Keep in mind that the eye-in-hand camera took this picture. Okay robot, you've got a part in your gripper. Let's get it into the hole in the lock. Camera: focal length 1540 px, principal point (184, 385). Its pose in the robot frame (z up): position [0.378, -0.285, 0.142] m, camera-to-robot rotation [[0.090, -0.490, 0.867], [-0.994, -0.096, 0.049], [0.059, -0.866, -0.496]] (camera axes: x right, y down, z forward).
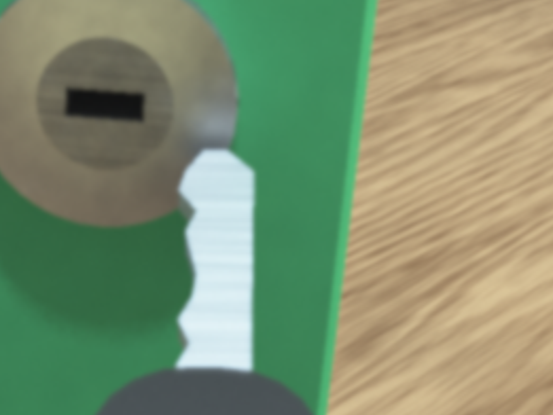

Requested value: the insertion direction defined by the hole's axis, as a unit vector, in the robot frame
[1.00, 0.04, 0.00]
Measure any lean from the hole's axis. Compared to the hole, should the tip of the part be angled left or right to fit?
Right.
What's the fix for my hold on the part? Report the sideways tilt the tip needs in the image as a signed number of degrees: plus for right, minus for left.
3.8°
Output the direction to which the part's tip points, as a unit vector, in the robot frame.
[0.94, 0.07, 0.32]
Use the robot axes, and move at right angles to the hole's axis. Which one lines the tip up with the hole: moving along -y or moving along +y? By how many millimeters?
10.9 mm +y
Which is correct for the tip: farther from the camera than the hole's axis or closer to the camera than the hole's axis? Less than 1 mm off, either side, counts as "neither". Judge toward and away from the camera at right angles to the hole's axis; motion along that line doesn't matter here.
farther
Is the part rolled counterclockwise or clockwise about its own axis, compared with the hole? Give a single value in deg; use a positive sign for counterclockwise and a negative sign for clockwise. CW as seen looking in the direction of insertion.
3.4
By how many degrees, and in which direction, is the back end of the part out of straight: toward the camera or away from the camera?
18.5°, away from the camera
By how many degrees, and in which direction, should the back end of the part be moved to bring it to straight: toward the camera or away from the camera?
18.5°, toward the camera
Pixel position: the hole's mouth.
(104, 104)
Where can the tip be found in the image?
(215, 160)
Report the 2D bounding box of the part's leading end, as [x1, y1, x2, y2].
[204, 150, 227, 170]
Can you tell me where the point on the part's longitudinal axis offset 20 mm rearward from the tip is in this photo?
(210, 311)
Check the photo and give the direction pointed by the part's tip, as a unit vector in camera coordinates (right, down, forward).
[0.04, -0.75, 0.66]
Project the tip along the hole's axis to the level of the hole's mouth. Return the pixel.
(216, 154)
